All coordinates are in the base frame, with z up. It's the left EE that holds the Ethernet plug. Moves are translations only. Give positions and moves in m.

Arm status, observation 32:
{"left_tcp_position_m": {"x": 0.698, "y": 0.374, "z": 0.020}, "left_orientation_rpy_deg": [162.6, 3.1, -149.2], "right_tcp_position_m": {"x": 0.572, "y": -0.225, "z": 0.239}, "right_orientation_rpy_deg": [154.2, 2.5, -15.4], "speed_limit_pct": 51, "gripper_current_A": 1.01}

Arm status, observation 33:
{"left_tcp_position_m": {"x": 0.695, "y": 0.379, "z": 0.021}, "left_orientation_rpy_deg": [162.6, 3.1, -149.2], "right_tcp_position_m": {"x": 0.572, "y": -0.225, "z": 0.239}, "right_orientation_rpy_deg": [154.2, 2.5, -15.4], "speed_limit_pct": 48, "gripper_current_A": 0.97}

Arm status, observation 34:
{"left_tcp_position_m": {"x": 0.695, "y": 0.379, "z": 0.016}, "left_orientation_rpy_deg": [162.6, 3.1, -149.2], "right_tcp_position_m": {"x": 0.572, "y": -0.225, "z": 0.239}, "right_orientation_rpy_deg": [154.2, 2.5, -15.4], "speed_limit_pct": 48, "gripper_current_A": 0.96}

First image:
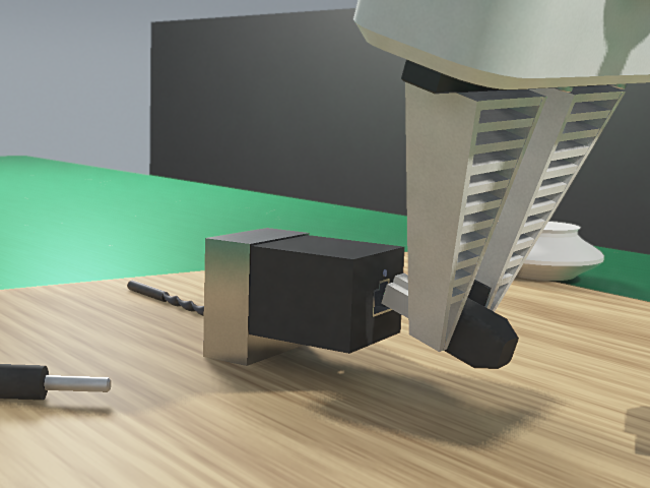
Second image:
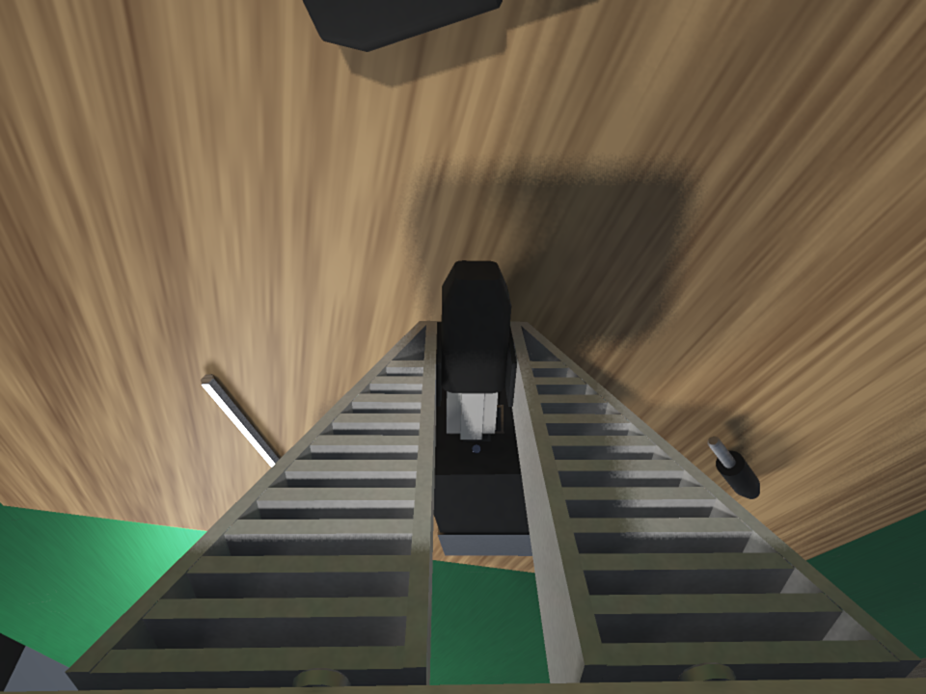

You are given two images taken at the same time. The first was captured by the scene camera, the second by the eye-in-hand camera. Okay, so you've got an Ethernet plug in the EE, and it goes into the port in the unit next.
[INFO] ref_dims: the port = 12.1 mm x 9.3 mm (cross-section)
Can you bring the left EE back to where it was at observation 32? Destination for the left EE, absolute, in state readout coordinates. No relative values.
{"x": 0.698, "y": 0.374, "z": 0.020}
